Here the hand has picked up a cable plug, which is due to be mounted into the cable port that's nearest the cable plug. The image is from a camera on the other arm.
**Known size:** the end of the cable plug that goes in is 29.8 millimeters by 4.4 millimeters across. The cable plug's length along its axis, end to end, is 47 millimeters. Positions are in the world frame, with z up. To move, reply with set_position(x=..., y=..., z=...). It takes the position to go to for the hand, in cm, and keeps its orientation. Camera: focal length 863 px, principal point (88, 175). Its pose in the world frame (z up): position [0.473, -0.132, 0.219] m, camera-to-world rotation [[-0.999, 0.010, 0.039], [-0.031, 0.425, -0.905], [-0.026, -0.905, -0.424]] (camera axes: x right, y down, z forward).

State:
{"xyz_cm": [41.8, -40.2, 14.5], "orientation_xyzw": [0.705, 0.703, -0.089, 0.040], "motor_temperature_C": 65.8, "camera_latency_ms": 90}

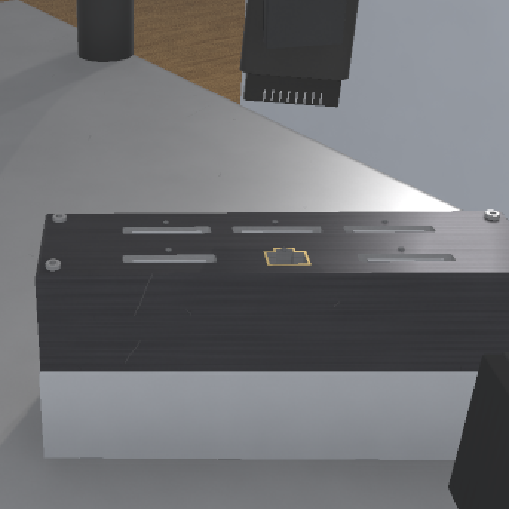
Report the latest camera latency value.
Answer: 90 ms

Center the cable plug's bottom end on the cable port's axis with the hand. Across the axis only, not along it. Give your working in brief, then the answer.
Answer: Now at [41.8, -40.2, 14.5]
Move by [0.1, 0.0, 0.0]
x: 41.8 + 0.1 = 41.9
y: -40.2 + 0.0 = -40.2
z: 14.5 + 0.0 = 14.5
Answer: set_position(x=41.9, y=-40.2, z=14.5)
